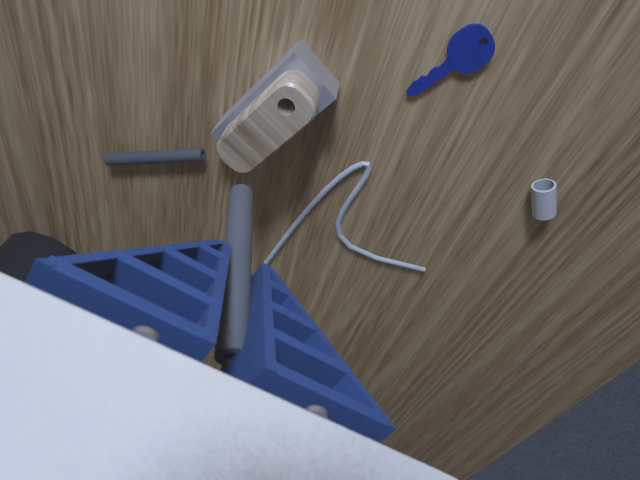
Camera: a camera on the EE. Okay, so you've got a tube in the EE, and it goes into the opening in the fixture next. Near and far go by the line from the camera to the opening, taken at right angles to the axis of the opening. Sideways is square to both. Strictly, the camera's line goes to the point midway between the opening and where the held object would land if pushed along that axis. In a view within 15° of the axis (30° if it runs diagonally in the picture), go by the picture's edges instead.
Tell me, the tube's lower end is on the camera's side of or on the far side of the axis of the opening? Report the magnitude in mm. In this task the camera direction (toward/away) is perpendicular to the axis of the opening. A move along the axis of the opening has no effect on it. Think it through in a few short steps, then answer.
Tip at (241, 193), opening at (286, 107)
Gap along the axis ≈ 75.1 mm
Pushed straight in, it lands at (281, 103)
Its miss has a component of 0.9 px towards the camera
Scale that way ≈ 1.88 px/mm
Offset = 0.9 / 1.88 = 0.5 mm
Answer: camera's side, 0.5 mm
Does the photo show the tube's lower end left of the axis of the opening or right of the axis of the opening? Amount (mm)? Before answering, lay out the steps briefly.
Tip at (241, 193), opening at (286, 107)
Gap along the axis ≈ 75.1 mm
Pushed straight in, it lands at (281, 103)
Its miss has a component of 5.1 px left
Scale that way ≈ 2.1 px/mm
Offset = 5.1 / 2.1 = 2.4 mm
Answer: left, 2.4 mm
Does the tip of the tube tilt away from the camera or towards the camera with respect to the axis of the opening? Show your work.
If it were straight, the tube would be seen about 40° from end-on
It's seen about 34° from end-on
Its rear end leans 40 - 34 = 6° towards the camera, so its tip points away from the camera
Answer: away
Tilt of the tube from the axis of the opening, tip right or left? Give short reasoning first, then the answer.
Tip at (241, 193)
50 mm back along its center line: (235, 298)
If it were straight, that would be at (193, 301)
The difference has a component of 37.6 px right
At about 3.75 px/mm, that's 37.6 / 3.75 = 10.0 mm
Its rear end leans asin(10.0 / 50) = 12° that way, so its tip points left
Answer: left
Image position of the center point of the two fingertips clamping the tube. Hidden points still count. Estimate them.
(241, 261)
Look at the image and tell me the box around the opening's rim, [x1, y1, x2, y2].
[277, 98, 294, 115]
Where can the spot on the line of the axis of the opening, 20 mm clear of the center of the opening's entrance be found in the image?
(277, 126)
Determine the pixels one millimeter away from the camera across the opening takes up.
1.9
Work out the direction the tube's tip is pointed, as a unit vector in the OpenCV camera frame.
[-0.11, -0.65, 0.75]
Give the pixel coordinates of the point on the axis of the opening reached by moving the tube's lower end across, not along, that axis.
(247, 197)
